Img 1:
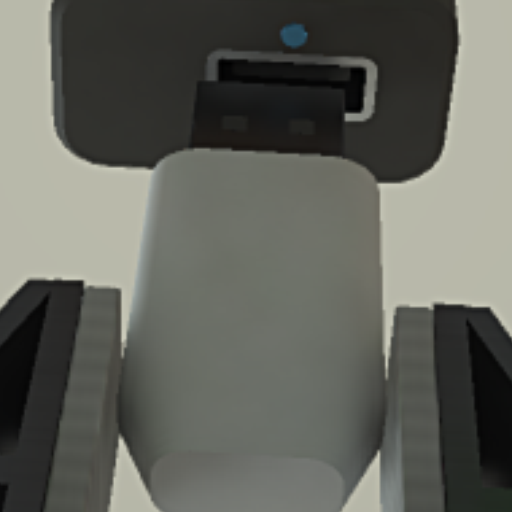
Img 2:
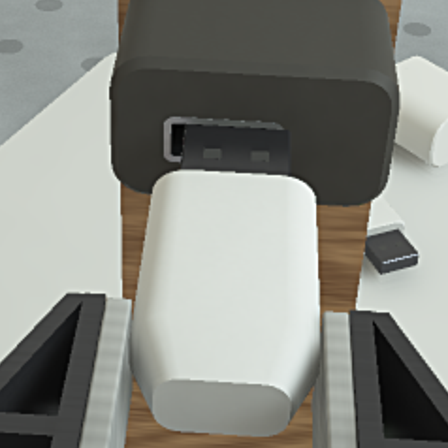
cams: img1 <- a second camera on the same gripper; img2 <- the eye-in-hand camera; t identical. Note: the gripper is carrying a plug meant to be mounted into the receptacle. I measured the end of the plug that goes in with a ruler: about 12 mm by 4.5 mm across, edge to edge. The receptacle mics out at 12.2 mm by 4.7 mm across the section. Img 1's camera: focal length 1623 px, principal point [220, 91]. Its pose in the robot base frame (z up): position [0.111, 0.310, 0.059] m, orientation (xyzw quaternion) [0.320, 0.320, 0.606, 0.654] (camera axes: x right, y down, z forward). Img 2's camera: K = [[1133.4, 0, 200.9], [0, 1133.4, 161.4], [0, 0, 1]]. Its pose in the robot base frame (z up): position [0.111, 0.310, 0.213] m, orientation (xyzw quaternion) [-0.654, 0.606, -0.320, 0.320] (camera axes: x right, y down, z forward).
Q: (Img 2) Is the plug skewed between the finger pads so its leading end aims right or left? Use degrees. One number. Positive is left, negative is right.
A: 0
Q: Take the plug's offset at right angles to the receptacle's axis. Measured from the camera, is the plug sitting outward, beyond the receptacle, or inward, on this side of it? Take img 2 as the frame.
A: Inward
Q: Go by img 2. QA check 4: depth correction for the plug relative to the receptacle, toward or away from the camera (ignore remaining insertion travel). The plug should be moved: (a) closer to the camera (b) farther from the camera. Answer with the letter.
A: b
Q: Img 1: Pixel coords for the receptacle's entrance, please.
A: [290, 85]
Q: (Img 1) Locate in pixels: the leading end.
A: [269, 105]
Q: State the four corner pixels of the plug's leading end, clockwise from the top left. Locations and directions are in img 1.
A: [197, 78], [344, 87], [340, 131], [195, 122]
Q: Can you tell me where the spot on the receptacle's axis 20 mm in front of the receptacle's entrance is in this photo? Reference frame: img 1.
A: [283, 247]
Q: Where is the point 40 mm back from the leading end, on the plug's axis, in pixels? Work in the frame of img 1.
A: [246, 487]
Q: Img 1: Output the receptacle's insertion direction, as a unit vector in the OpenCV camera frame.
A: [0.06, -0.59, 0.81]
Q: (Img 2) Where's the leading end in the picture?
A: [237, 142]
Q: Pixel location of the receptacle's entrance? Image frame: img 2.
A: [222, 142]
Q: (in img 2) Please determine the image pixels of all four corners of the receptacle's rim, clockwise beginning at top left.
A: [171, 122], [276, 128], [274, 162], [170, 155]
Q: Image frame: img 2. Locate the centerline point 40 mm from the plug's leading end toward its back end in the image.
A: [221, 406]
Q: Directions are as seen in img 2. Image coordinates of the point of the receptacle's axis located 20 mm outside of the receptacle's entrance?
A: [214, 254]
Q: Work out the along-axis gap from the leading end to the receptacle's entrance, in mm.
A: 1.3 mm
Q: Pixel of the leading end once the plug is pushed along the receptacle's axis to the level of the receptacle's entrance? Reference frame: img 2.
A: [237, 135]
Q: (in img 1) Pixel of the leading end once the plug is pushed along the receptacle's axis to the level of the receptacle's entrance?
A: [270, 95]
